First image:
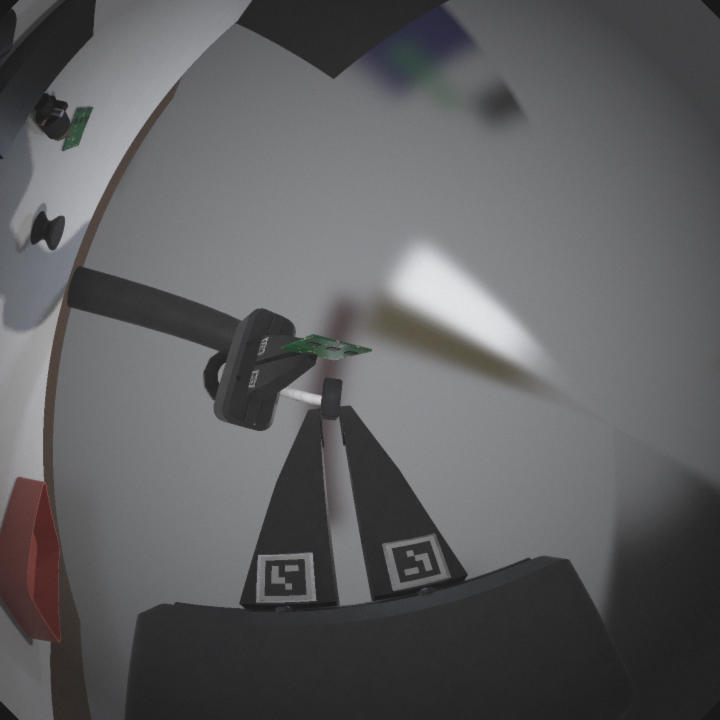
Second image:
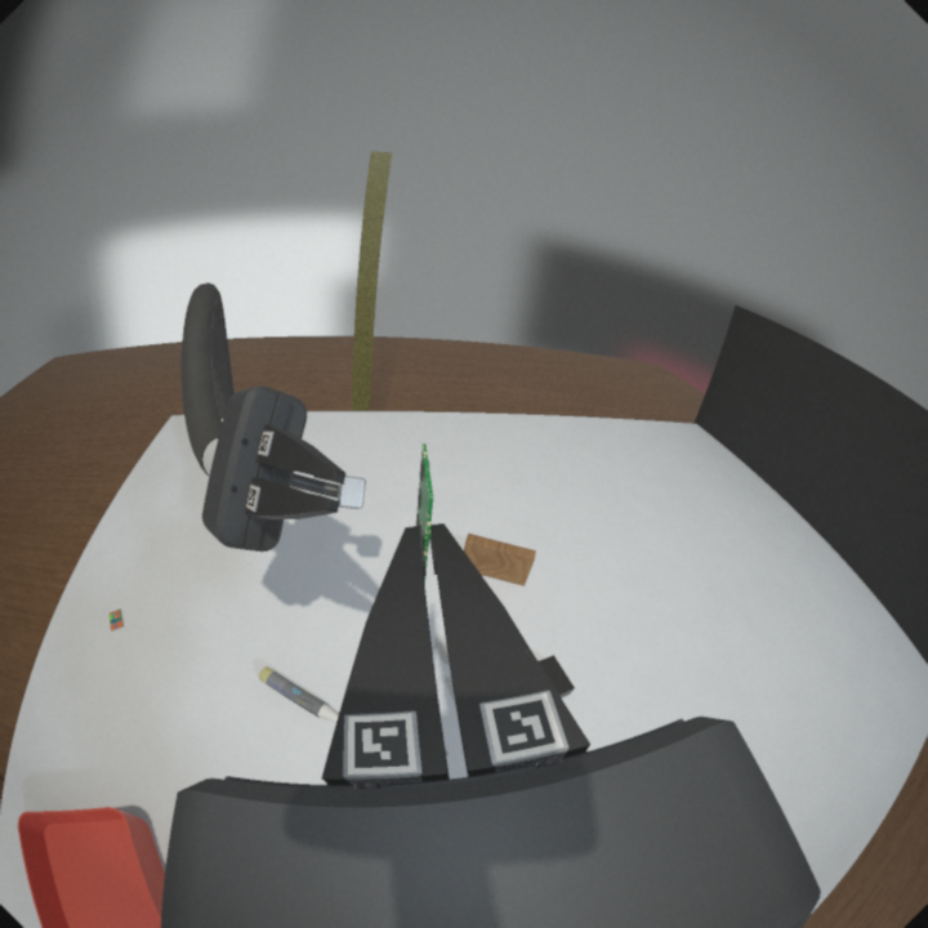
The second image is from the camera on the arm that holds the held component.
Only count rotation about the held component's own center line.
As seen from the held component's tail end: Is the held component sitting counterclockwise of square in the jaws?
no
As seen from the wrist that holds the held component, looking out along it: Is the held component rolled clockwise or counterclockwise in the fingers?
clockwise
